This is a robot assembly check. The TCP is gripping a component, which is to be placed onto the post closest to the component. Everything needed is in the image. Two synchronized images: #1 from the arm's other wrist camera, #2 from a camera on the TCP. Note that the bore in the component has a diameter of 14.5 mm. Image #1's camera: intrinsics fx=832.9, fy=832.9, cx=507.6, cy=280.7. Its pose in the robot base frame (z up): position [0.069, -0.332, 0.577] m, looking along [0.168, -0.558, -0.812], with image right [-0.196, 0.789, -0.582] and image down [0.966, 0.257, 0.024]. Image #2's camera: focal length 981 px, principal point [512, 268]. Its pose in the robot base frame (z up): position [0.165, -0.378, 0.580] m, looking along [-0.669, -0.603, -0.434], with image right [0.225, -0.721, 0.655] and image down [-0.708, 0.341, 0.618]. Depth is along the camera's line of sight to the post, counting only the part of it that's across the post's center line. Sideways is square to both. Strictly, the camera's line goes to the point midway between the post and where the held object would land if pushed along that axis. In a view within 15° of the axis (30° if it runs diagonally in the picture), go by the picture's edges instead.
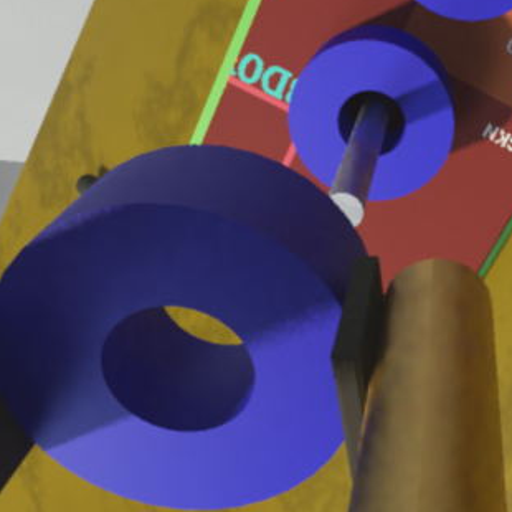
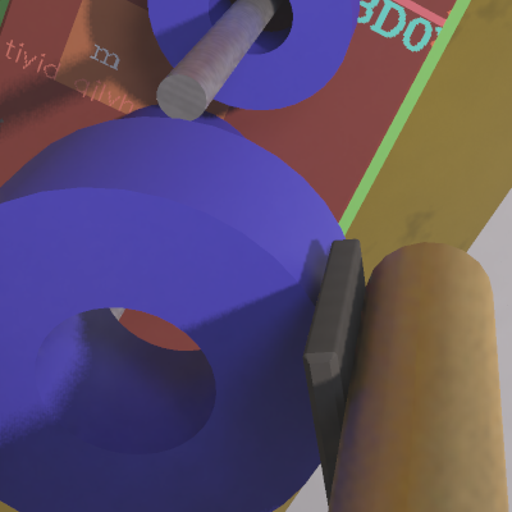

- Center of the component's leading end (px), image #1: [222, 290]
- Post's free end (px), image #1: [343, 211]
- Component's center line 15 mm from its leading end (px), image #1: [184, 361]
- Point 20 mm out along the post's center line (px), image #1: [325, 266]
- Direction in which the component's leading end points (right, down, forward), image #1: [-0.05, -0.46, 0.89]
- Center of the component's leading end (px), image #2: [177, 287]
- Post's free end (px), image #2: [181, 98]
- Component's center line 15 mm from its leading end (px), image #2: [132, 372]
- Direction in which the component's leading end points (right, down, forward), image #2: [-0.05, -0.46, 0.89]
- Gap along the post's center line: 40 mm
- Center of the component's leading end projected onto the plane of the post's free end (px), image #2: [252, 146]
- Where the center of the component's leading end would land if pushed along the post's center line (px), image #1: [286, 172]
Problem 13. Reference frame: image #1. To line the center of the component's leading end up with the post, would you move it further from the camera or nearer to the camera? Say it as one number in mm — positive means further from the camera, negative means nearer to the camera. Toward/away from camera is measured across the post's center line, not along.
2
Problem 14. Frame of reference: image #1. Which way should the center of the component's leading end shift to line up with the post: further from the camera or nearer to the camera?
Further
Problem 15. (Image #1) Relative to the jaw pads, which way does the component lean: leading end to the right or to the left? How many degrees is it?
0.0°
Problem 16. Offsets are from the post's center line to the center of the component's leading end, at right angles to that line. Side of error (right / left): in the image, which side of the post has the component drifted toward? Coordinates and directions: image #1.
Left
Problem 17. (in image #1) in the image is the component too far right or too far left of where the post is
too far left
